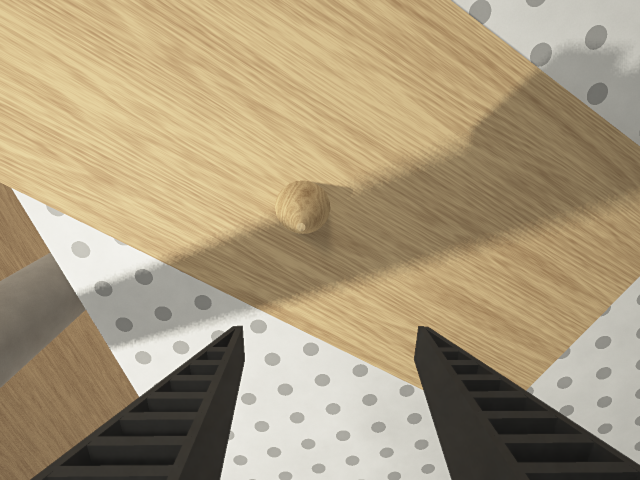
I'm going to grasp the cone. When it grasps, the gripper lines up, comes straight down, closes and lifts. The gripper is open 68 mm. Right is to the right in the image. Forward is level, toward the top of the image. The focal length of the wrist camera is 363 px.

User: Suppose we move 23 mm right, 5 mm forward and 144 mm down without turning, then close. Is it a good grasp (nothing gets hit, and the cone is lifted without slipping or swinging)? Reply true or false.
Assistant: false

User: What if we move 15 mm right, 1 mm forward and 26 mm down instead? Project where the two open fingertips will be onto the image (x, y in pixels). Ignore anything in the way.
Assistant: [287, 304] and [433, 305]

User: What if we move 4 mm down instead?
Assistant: [245, 337] and [413, 337]
